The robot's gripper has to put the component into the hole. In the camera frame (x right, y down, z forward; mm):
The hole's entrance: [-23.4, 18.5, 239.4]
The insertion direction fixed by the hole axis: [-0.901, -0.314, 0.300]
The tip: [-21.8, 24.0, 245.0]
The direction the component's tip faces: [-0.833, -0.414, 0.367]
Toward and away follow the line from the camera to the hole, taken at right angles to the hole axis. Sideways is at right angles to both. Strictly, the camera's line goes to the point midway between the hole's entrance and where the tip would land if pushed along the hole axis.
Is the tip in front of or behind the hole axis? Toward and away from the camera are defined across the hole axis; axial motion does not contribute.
Behind
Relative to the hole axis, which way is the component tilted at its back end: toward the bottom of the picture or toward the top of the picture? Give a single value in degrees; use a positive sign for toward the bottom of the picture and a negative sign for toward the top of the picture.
7.2
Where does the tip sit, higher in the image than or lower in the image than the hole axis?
Lower
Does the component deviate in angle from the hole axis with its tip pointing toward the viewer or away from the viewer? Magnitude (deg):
Away, 3.4°
